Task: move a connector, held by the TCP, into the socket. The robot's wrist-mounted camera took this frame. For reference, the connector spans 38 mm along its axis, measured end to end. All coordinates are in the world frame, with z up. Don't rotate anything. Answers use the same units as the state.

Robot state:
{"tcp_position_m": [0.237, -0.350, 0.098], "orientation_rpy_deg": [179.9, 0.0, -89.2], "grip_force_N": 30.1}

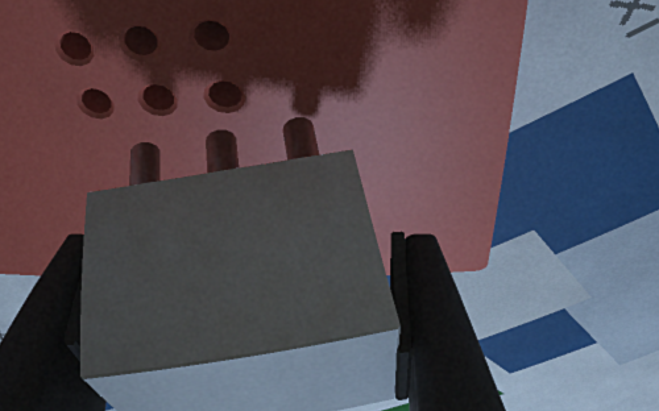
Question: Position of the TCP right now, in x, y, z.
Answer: [0.237, -0.350, 0.098]

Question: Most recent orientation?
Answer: [179.9, 0.0, -89.2]

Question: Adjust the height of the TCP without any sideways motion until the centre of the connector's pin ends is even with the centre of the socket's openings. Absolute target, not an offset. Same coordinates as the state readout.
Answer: [0.237, -0.350, 0.087]
